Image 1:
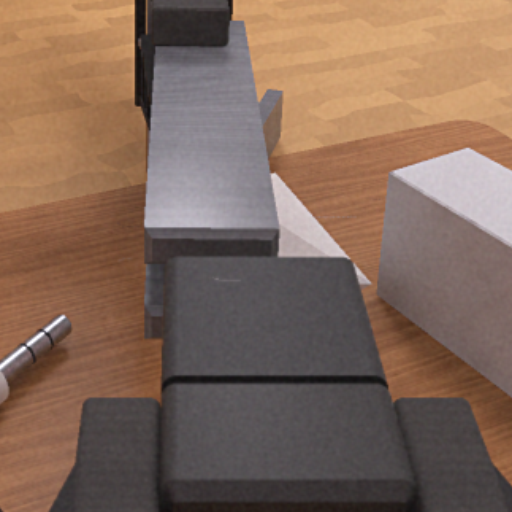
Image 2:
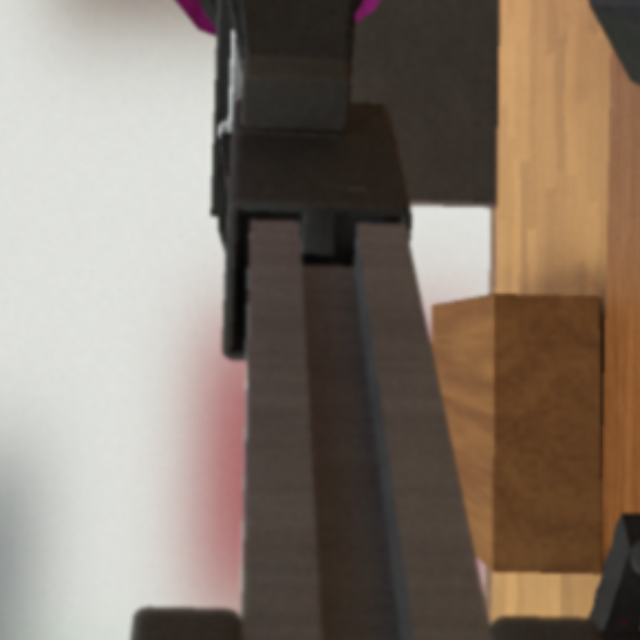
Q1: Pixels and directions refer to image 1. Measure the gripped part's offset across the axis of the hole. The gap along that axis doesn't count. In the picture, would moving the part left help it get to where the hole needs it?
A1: No
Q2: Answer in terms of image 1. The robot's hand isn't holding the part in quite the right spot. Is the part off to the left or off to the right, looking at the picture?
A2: It's off to the left.
